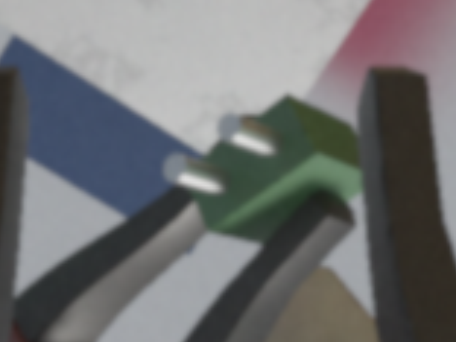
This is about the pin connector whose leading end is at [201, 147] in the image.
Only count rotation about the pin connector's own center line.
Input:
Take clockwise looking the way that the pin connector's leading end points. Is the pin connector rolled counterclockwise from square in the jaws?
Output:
yes
